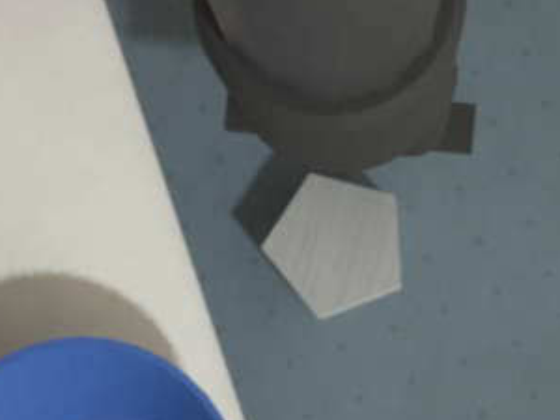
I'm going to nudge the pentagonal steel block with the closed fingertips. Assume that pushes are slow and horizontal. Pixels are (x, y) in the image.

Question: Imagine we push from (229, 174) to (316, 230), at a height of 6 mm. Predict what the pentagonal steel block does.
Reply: It slides along with almost no turn.

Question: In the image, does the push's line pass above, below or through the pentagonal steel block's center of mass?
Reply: Through it

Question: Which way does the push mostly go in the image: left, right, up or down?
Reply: right
